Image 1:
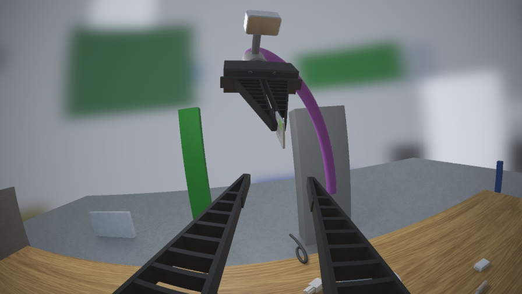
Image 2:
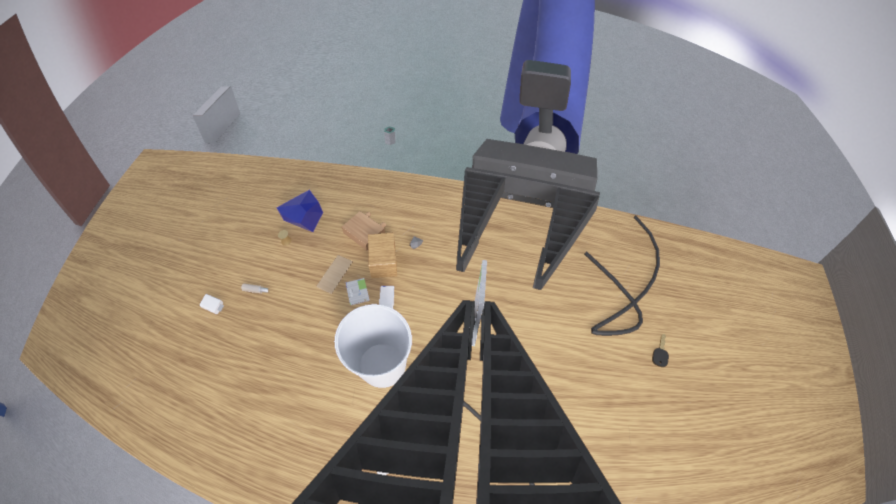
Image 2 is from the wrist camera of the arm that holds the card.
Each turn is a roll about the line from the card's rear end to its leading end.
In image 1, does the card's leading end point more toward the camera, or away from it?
toward
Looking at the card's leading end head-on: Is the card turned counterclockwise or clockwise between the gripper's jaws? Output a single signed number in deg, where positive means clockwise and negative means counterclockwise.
-7
